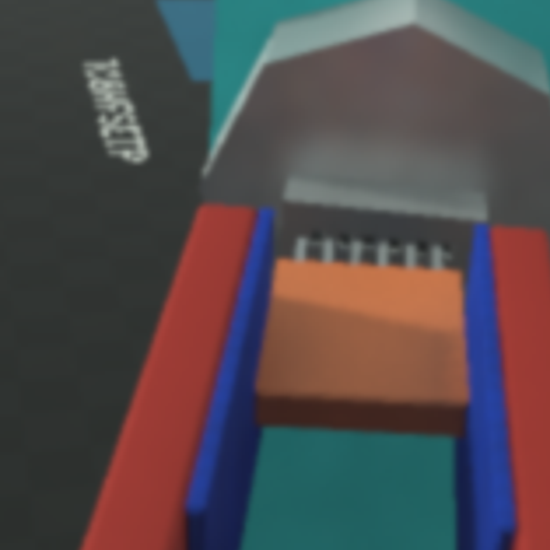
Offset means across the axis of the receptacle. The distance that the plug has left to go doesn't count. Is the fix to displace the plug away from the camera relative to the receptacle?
Yes
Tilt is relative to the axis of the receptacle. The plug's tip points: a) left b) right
a
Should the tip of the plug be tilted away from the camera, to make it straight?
Yes
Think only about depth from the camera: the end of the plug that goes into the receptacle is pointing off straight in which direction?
Toward the camera
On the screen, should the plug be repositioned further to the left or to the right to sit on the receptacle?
It should be repositioned further to the right.
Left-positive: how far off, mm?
1.2 mm
